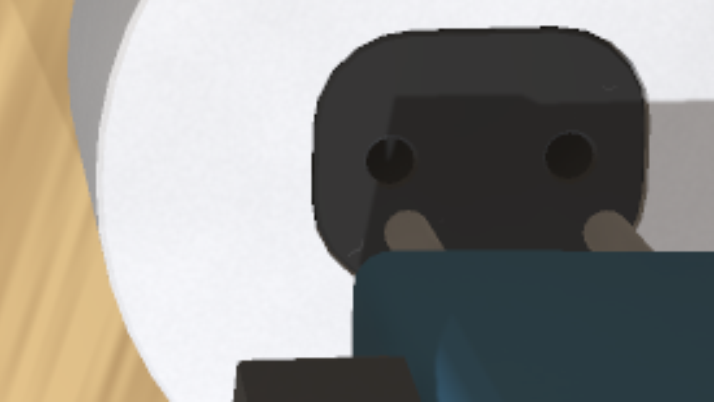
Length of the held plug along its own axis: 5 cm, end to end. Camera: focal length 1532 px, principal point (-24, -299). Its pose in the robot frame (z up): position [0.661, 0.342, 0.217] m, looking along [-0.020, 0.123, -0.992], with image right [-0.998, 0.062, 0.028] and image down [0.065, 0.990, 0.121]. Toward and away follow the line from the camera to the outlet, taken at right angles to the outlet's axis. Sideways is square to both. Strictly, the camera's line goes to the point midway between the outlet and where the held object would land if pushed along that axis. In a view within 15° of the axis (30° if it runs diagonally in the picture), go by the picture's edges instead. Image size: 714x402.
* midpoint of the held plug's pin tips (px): (505, 229)
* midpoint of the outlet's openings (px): (481, 159)
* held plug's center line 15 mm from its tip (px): (562, 309)
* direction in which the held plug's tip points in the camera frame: [0.01, -0.12, 0.99]
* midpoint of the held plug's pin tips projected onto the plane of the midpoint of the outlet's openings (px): (457, 170)
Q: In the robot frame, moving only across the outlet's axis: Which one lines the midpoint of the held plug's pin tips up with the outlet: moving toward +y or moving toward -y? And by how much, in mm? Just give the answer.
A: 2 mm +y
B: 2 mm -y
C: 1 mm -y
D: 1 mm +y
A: C
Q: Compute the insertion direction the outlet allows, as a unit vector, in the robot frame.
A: [0.00, 0.00, -1.00]
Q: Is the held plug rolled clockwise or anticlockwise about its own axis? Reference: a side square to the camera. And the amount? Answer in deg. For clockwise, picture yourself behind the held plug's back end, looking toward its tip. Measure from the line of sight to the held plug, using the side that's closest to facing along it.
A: 36° clockwise
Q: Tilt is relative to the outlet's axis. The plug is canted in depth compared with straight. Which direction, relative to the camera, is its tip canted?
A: Away from the camera
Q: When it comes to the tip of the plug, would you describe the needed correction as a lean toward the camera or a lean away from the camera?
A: Toward
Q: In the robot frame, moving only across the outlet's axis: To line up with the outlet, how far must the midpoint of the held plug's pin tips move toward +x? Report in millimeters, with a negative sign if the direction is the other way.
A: -2
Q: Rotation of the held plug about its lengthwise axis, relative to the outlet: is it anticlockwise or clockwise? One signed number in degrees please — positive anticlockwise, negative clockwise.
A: -1
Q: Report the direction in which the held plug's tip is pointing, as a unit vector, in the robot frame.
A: [-0.04, 0.00, -1.00]
